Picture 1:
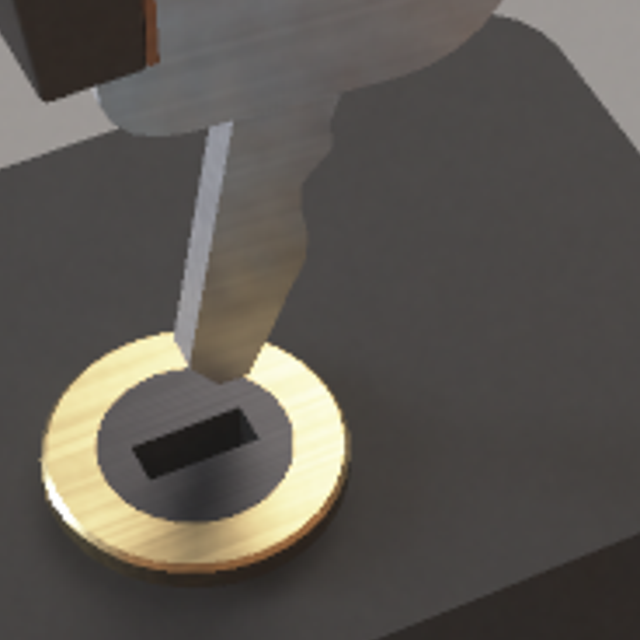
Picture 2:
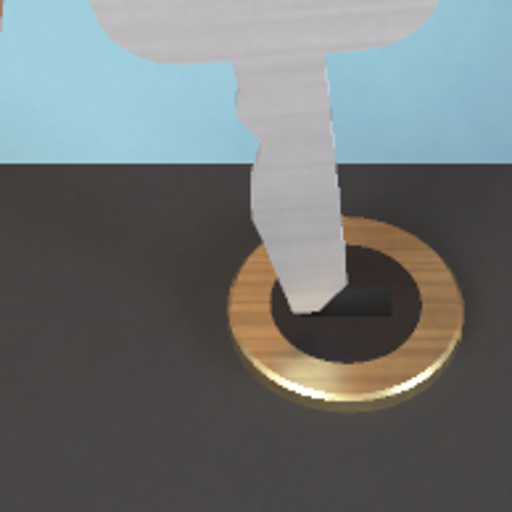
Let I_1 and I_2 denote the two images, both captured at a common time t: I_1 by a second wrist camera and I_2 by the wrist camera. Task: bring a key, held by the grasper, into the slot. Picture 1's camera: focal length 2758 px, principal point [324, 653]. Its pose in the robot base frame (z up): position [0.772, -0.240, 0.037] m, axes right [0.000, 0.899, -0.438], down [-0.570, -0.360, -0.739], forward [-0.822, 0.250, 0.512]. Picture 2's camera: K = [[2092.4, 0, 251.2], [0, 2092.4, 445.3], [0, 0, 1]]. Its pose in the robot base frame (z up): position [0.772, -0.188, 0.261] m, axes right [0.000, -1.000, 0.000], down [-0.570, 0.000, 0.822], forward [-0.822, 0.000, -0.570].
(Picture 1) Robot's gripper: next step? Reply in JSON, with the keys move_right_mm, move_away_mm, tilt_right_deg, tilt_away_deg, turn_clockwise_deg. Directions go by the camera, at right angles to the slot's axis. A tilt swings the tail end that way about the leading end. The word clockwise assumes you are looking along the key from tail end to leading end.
{"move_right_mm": -2.4, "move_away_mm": -3.8, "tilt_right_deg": -8, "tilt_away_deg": 4, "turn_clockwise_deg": 0}

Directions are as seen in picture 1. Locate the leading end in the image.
[226, 366]

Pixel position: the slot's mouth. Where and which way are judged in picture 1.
[195, 443]

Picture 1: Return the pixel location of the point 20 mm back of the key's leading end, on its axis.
[265, 168]

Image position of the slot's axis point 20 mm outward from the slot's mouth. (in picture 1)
[182, 235]

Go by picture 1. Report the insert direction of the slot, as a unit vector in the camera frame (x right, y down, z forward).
[0.00, 0.57, 0.82]

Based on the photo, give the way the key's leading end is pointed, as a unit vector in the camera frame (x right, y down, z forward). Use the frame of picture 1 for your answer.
[-0.15, 0.51, 0.85]

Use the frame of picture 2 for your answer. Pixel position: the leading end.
[306, 302]

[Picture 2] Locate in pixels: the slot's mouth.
[345, 303]

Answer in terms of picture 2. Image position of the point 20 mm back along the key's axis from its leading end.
[284, 120]

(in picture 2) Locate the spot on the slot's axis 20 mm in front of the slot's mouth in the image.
[355, 146]

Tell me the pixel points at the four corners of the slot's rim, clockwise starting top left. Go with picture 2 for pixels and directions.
[299, 289], [391, 289], [392, 317], [300, 317]

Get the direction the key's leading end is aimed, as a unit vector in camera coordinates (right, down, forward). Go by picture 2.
[0.11, 0.66, 0.74]

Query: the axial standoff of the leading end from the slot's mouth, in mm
3.4

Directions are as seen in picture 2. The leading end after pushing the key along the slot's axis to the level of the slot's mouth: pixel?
[305, 326]

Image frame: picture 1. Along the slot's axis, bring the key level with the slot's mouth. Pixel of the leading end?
[227, 398]

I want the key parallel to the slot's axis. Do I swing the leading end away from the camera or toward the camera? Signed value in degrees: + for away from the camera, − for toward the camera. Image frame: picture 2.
6.8

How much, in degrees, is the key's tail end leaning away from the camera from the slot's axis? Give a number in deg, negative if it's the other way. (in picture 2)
6.8
